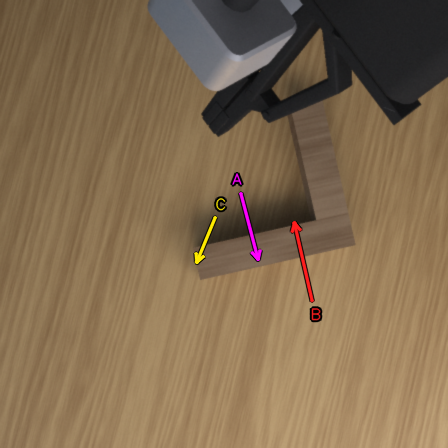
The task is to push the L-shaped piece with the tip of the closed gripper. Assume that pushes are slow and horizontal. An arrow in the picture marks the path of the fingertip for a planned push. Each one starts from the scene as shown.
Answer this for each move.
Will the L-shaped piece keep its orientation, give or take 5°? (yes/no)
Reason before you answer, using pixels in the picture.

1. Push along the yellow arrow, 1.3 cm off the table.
Center of mass: (291, 211)
Path: (215, 217) to (196, 262)
Looking along the push, its line passes 5.6 cm right of the center of mass.
Pushing on the right turns it counterclockwise.
Answer: no

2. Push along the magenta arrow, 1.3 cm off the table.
Center of mass: (291, 211)
Path: (240, 193) to (258, 259)
Looking along the push, its line passes 3.7 cm right of the center of mass.
Pushing on the right turns it counterclockwise.
Answer: no
